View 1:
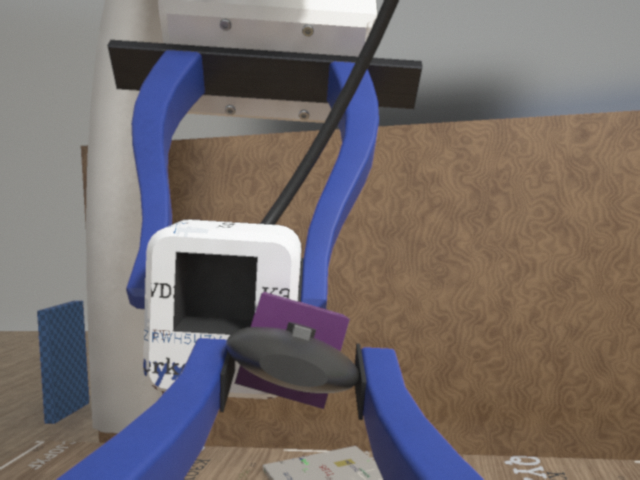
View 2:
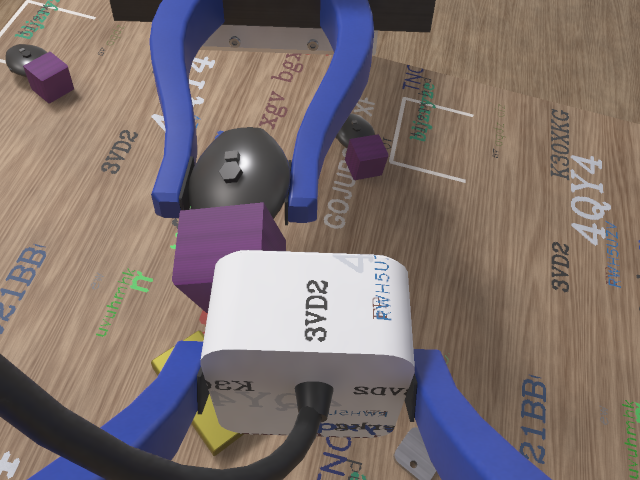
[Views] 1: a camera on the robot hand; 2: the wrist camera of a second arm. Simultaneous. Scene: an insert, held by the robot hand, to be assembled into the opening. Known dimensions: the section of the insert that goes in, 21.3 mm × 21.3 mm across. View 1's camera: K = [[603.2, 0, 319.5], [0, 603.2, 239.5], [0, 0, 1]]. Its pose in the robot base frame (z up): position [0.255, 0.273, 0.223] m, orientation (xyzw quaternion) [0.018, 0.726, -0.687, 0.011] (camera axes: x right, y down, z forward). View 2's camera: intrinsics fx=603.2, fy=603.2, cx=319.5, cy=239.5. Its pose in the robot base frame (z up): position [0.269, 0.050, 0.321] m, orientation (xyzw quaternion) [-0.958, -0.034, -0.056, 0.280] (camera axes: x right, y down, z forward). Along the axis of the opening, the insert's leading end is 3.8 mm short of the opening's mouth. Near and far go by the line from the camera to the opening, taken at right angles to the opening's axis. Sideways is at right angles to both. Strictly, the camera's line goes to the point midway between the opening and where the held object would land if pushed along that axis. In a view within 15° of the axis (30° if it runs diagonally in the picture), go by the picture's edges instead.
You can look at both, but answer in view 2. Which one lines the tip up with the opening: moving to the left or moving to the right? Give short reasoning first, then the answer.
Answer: Tip at (230, 297), opening at (317, 290)
Gap along the axis ≈ 3.8 mm
Pushed straight in, it lands at (228, 310)
Its miss has a component of 86.7 px to the left
Scale that way ≈ 4.31 px/mm
Offset = 86.7 / 4.31 = 20.1 mm
Final answer: right

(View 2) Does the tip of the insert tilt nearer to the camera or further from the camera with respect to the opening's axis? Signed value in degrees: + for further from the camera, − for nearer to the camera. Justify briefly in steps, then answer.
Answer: Tip at (230, 297)
30 mm back along its center line: (238, 190)
If it were straight, that would be at (243, 202)
The difference has a component of 13.2 px nearer to the camera
At about 2.4 px/mm, that's 13.2 / 2.4 = 5.5 mm
Its rear end leans asin(5.5 / 30) = 11° that way, so its tip points further from the camera
Final answer: 11

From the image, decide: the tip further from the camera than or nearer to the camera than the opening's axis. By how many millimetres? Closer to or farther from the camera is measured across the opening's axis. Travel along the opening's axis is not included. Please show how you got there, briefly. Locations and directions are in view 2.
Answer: View 2: tip at (230, 297), opening at (317, 290)
View 1: tip at (291, 342), opening at (215, 294)
Let g be the gap along the axis, d the offset away from view 2's camera, and s the offset to the right in view 2
s ≈ -20.1 mm
In view 2 it looks -2.3 mm out along the axis: 0.85 g - 0.52 d - 0.05 s = -2.3
In view 1 it looks -1.7 mm out along the axis: 0.26 g + 0.76 d + 0.6 s = -1.7
Solving: g = 3.7 mm, d = 12.4 mm
Final answer: further, 12.4 mm

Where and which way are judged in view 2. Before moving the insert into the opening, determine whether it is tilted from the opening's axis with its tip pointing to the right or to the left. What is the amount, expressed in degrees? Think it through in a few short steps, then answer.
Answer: Tip at (230, 297)
30 mm back along its center line: (238, 190)
If it were straight, that would be at (243, 202)
The difference has a component of 4.8 px to the left
At about 3.74 px/mm, that's 4.8 / 3.74 = 1.3 mm
Its rear end leans asin(1.3 / 30) = 2° that way, so its tip points to the right
Final answer: right, 2°

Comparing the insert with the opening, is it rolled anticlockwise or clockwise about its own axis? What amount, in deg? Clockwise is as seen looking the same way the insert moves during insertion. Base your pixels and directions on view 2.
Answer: clockwise, 13°

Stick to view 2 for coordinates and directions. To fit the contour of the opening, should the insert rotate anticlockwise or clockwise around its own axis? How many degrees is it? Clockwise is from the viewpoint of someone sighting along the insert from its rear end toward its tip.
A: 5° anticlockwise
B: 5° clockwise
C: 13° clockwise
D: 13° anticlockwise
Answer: D

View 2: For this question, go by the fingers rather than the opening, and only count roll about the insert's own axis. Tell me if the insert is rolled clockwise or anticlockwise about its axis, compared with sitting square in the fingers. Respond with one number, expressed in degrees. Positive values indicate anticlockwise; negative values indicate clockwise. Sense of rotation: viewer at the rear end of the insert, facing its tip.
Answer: -13
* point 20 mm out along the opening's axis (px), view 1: (201, 312)
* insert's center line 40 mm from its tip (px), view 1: (293, 363)
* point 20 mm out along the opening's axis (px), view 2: (319, 221)
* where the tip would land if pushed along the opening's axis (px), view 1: (292, 338)

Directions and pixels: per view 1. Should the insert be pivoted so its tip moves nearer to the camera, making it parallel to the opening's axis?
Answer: yes
